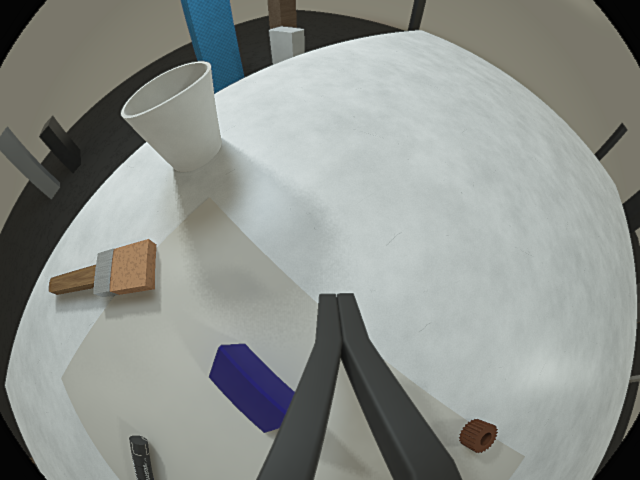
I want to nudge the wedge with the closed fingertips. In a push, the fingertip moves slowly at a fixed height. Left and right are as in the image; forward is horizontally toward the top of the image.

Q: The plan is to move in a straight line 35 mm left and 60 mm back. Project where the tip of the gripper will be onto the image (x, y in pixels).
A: (264, 417)

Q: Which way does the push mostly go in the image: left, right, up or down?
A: down

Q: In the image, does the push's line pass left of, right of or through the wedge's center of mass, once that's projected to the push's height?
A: Right of it

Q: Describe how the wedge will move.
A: It slides, and turns clockwise by about 50° (seen from above).

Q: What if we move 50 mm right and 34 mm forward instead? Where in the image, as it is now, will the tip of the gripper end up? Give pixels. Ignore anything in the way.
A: (419, 243)

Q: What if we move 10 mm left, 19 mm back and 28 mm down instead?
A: (316, 340)

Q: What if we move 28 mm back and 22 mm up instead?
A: (341, 366)
